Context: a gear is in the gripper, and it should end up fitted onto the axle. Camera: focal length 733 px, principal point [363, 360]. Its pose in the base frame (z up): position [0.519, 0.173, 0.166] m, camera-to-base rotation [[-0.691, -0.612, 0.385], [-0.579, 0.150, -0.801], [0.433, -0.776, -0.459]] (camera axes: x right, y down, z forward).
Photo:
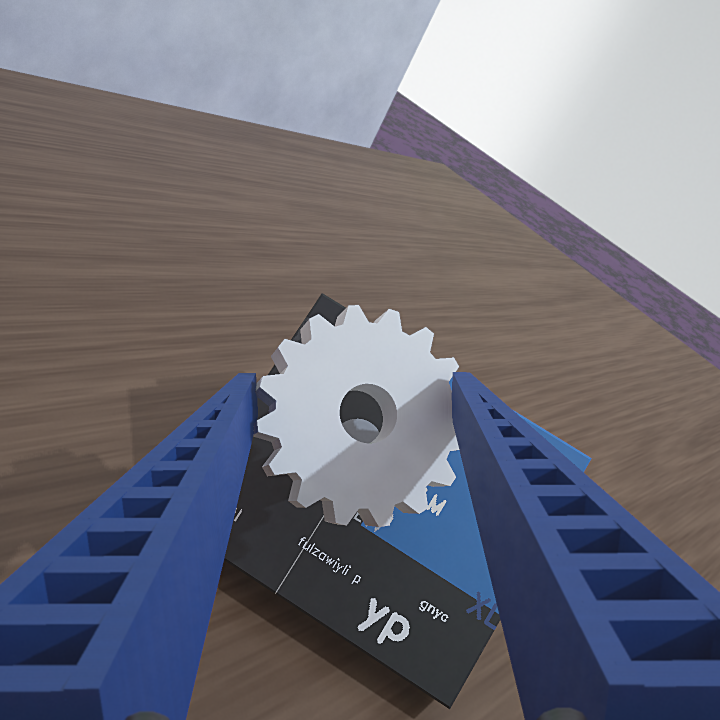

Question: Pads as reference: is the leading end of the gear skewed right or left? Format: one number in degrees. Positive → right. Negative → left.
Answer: -15

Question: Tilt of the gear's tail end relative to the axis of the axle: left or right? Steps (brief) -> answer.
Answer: Leading end at [355, 418]
10 mm back along its center line: [367, 413]
If it were straight, that would be at [356, 413]
The difference has a component of 11.4 px right
At about 4.43 px/mm, that's 11.4 / 4.43 = 2.6 mm
Its tail end leans asin(2.6 / 10) = 15° that way, so its leading end points left
=> right

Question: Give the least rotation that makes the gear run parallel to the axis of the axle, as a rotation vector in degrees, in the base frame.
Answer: [-10, 4, -10]

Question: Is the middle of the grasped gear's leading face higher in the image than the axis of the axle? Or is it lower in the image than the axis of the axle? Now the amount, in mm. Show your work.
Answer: Leading end at [355, 418], axle at [357, 443]
Gap along the axis ≈ 17.9 mm
Pushed straight on, it lands at [355, 425]
Its miss has a component of 18.1 px up in the image
Scale that way ≈ 3.82 px/mm
Offset = 18.1 / 3.82 = 4.7 mm
=> 4.7 mm higher

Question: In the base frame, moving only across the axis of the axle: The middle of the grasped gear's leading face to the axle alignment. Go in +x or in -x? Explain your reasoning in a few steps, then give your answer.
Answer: Move right ≈ 0.3 mm, along [-0.69, -0.59, 0.43]
Move down in the image ≈ 4.7 mm, along [-0.67, 0.30, -0.68]
x: 0.3 × -0.69 + 4.7 × -0.67 = -3.4 mm
=> -x

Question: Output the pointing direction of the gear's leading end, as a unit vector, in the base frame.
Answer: [0.44, -0.58, -0.69]
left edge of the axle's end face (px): [331, 443]
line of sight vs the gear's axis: 16 degrees
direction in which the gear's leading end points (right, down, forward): [-0.27, 0.18, 0.95]
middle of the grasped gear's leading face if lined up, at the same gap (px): [357, 438]
